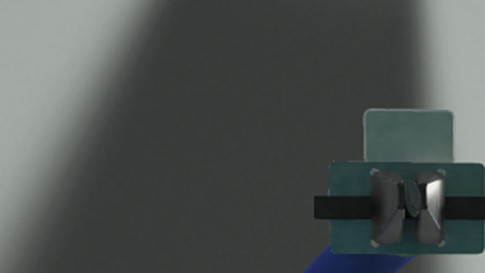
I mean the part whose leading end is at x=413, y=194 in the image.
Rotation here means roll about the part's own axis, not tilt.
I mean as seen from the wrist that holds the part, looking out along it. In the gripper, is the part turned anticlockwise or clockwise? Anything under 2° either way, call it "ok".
clockwise
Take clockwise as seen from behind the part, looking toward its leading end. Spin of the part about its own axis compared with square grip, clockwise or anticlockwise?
clockwise
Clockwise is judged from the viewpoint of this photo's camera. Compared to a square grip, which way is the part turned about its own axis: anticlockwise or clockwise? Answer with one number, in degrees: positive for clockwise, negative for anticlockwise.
-16
